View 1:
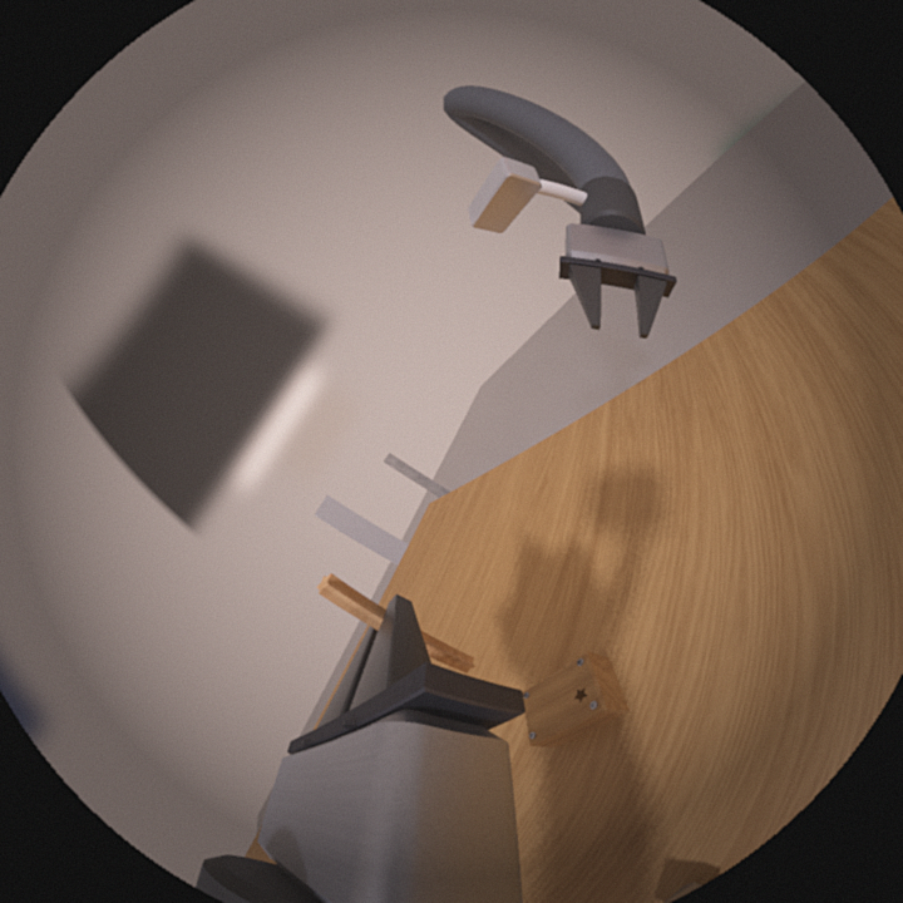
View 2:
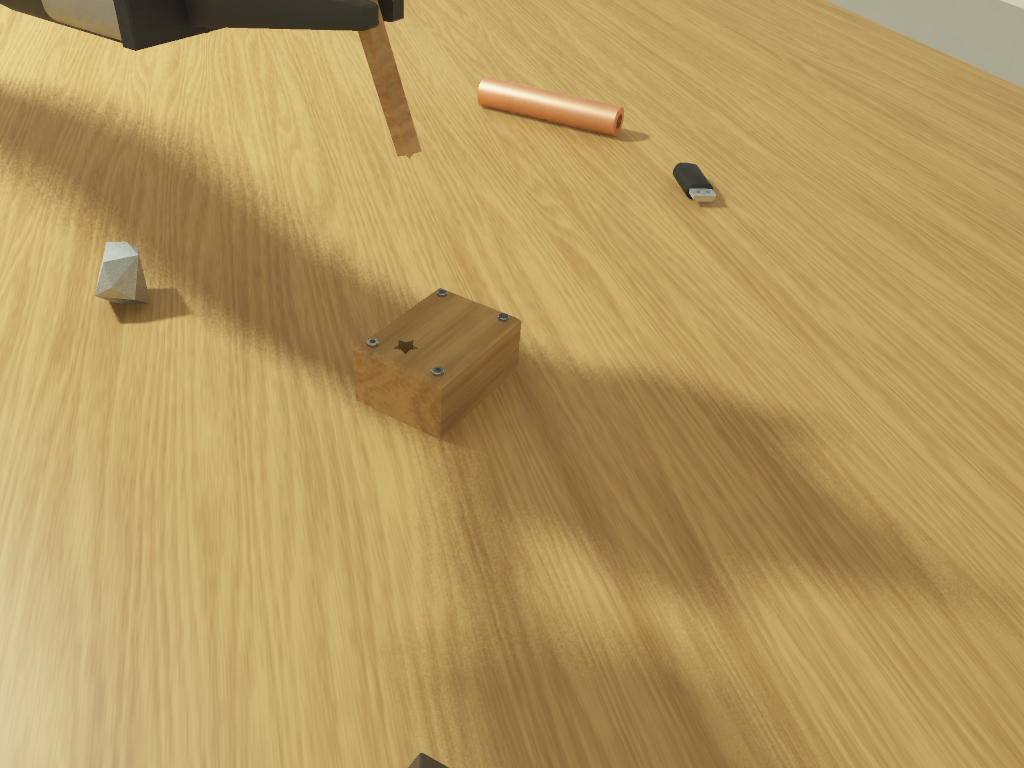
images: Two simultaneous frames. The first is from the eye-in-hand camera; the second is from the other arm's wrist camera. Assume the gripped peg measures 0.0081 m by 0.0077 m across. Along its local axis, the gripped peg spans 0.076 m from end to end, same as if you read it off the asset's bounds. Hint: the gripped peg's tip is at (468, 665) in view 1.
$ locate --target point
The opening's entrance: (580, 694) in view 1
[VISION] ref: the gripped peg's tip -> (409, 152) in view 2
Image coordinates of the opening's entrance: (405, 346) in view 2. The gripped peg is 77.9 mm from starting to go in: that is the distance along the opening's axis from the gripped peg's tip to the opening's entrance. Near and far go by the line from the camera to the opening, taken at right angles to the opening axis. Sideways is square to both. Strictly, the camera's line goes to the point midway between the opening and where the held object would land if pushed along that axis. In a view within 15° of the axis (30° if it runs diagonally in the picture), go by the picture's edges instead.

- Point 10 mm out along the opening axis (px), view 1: (569, 693)
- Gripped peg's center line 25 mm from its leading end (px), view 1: (430, 646)
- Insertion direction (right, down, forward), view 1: [0.82, 0.55, 0.17]
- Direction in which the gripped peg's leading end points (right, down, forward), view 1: [0.63, 0.69, 0.35]
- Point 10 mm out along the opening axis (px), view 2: (405, 324)
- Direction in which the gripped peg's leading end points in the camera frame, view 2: [0.17, 0.67, 0.73]
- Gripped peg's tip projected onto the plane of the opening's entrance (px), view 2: (411, 346)
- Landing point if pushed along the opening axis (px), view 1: (578, 692)

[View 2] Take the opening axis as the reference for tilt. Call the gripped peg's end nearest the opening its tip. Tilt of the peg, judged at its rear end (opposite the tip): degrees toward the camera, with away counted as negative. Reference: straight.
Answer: 8°

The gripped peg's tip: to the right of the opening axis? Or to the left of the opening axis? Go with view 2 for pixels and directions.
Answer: Right

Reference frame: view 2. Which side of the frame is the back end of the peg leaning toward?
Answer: Left

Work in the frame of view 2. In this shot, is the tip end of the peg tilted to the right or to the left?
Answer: It's tilted to the right.
